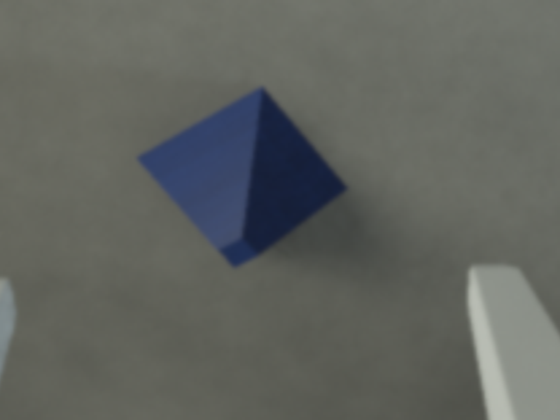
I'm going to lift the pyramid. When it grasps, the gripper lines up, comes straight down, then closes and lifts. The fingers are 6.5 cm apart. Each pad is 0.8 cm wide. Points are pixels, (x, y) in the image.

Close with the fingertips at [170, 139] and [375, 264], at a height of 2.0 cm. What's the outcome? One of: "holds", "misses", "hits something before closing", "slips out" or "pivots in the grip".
slips out
